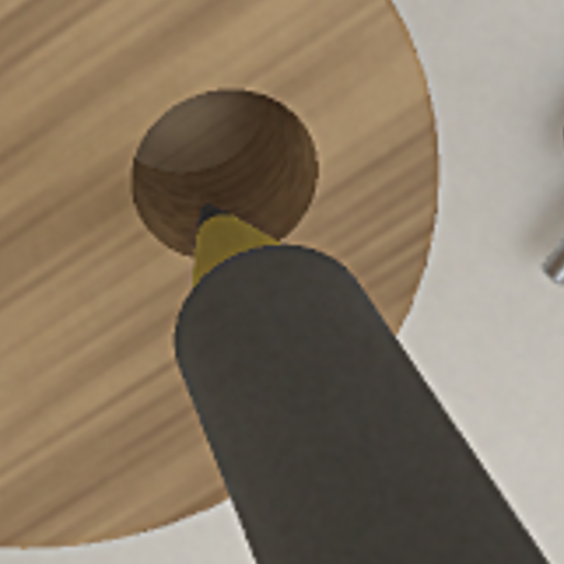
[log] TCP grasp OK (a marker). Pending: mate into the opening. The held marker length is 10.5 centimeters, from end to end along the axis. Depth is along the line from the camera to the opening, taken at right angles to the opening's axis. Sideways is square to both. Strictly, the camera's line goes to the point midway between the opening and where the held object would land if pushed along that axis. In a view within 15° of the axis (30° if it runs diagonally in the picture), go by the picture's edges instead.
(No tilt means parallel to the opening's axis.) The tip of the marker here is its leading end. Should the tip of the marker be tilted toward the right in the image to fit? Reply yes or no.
yes
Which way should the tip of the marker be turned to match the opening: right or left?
Right
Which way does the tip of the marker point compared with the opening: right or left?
Left
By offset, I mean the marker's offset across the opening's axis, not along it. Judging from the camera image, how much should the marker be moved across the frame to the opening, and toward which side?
3.2 mm toward the right
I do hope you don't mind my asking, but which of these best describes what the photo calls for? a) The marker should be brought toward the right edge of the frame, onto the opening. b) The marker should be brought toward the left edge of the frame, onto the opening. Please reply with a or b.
a
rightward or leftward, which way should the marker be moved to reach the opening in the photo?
rightward
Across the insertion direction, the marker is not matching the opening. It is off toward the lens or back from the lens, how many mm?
Back from the lens, 2.9 mm.
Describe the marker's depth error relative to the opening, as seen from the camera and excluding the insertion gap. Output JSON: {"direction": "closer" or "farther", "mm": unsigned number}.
{"direction": "farther", "mm": 2.9}
